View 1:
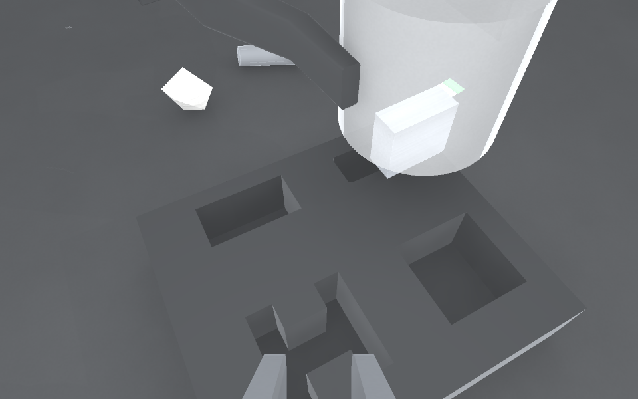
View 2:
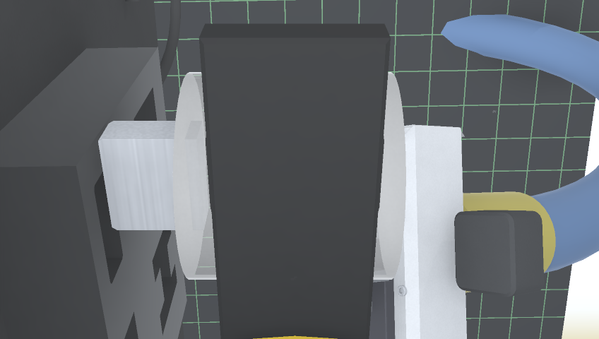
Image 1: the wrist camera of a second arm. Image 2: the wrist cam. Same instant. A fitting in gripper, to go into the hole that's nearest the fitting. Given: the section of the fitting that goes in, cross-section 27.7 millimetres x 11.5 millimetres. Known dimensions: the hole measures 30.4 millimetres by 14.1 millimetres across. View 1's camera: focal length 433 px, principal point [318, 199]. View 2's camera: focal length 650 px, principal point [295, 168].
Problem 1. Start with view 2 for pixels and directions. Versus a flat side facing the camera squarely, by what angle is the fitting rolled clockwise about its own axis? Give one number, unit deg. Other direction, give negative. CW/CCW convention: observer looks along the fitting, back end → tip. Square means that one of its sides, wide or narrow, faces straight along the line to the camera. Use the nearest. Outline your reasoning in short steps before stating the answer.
Across its tip, its midline runs from [103, 131] to [116, 216]
Square to the camera, that would run from [110, 127] to [110, 224]
So it's rolled about 29° anticlockwise
Answer: -29

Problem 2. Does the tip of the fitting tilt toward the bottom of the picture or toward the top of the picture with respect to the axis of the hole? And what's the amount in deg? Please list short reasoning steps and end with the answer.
Tip at [110, 175]
50 mm back along its center line: [295, 175]
If it were straight, that would be at [295, 172]
The difference has a component of 3.0 px toward the bottom of the picture
At about 3.69 px/mm, that's 3.0 / 3.69 = 0.8 mm
Its back end leans asin(0.8 / 50) = 1° that way, so its tip points toward the top of the picture
Answer: 1 degree up

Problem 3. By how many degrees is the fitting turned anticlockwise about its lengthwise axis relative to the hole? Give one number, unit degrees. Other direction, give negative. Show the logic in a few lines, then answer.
Across its tip, its midline runs from [103, 131] to [116, 216]
Matched to the hole, that would run from [104, 131] to [116, 217]
So it's rolled about 2° anticlockwise
Answer: 2

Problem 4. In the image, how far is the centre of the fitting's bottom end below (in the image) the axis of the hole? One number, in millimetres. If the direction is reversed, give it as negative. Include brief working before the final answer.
Tip at [110, 175], hole at [109, 224]
Gap along the axis ≈ 0.4 mm
Pushed straight in, it lands at [109, 175]
Its miss has a component of 48.6 px toward the top of the picture
Scale that way ≈ 3.7 px/mm
Offset = 48.6 / 3.7 = 13.1 mm
Answer: -13.1

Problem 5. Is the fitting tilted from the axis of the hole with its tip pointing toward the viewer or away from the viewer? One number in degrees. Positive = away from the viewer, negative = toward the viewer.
0
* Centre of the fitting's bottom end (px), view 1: [406, 155]
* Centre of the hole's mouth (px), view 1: [373, 156]
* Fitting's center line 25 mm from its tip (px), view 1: [417, 108]
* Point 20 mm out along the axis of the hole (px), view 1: [379, 119]
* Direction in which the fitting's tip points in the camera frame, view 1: [0.02, 0.58, 0.82]
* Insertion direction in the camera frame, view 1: [0.00, 0.58, 0.81]
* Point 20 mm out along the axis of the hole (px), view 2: [183, 223]
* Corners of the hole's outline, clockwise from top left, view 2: [108, 162], [123, 256], [110, 286], [93, 187]
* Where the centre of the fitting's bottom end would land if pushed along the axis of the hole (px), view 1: [406, 156]

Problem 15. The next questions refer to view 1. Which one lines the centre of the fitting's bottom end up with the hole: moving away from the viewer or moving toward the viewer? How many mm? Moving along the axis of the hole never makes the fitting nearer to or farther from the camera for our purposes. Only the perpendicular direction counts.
3.2 mm toward

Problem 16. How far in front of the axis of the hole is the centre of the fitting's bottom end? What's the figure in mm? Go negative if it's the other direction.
-3.2
